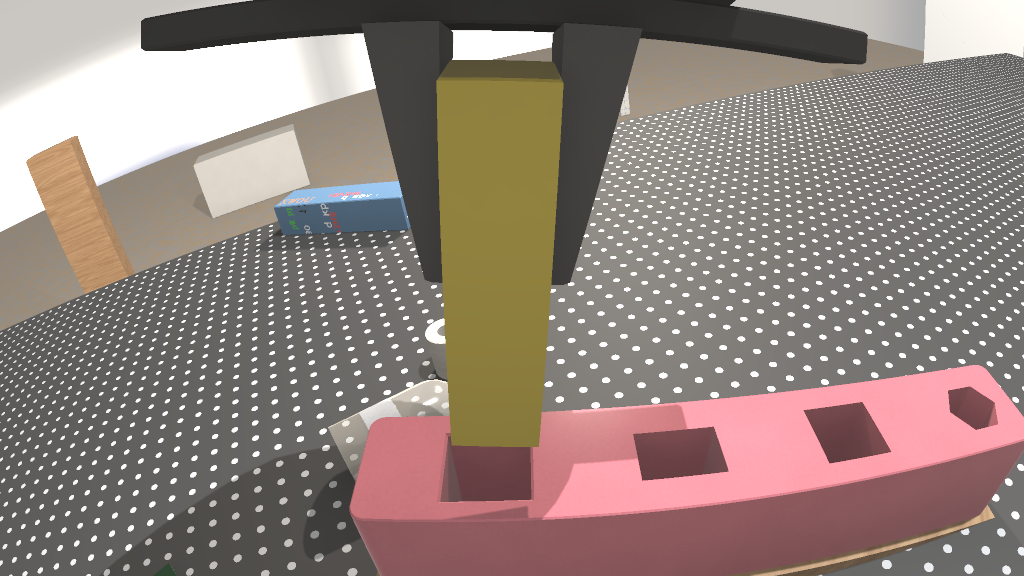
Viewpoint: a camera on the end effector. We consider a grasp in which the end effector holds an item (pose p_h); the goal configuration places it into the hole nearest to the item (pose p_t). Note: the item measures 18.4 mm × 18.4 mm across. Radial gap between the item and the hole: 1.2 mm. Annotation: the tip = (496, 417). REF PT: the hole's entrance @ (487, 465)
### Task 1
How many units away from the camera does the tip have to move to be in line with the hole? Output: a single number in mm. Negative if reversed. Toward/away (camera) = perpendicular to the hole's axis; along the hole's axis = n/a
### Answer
-1.0
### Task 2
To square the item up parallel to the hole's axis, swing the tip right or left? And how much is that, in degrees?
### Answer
6° right
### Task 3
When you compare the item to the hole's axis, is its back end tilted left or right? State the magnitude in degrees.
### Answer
6° right
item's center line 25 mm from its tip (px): (496, 326)
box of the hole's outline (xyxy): [439, 431, 531, 500]
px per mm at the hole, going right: 4.2
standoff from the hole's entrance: 14.6 mm
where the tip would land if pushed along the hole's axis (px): (501, 459)
